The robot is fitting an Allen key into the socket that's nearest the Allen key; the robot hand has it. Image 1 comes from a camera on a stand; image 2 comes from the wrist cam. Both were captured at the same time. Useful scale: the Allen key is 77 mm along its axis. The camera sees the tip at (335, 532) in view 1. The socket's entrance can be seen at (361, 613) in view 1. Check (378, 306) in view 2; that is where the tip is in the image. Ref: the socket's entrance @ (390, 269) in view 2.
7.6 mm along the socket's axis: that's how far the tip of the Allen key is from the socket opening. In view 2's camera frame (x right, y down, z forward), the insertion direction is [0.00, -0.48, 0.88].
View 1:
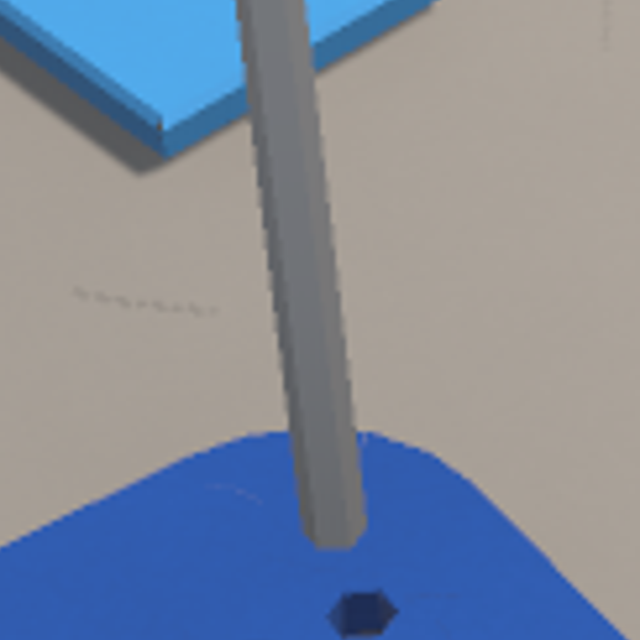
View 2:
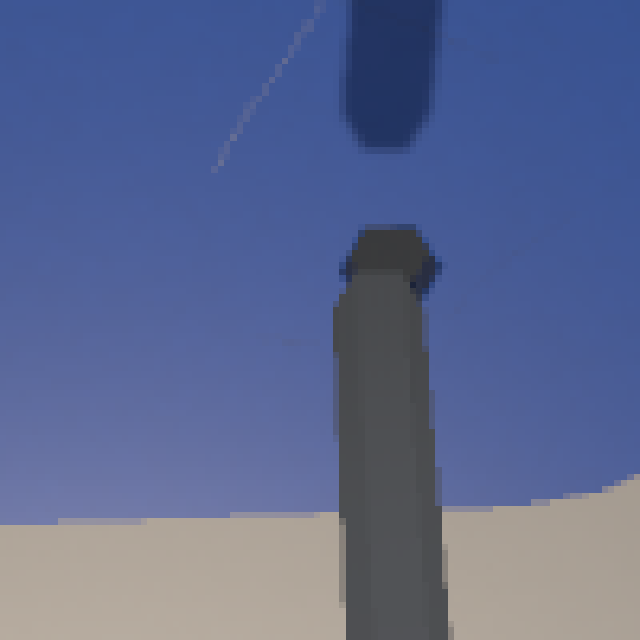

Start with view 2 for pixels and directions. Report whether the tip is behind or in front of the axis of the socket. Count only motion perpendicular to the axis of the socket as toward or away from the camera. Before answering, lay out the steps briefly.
View 2: tip at (378, 306), socket at (390, 269)
View 1: tip at (335, 532), socket at (361, 613)
Let g be the gap along the axis, d the offset away from view 2's camera, and s the offset to the right in view 2
s ≈ -0.6 mm
In view 2 it looks 1.4 mm out along the axis: 0.36 g + 0.93 d = 1.4
In view 1 it looks 4.6 mm out along the axis: 0.72 g + 0.34 d + 0.61 s = 4.6
Solving: g = 7.6 mm, d = -1.4 mm
Answer: in front
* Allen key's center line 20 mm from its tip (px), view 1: (301, 259)
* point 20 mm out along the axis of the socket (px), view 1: (329, 348)
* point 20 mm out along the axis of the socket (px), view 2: (403, 461)
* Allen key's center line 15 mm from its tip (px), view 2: (387, 455)
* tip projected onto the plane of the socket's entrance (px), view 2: (374, 238)
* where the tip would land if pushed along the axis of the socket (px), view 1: (346, 630)
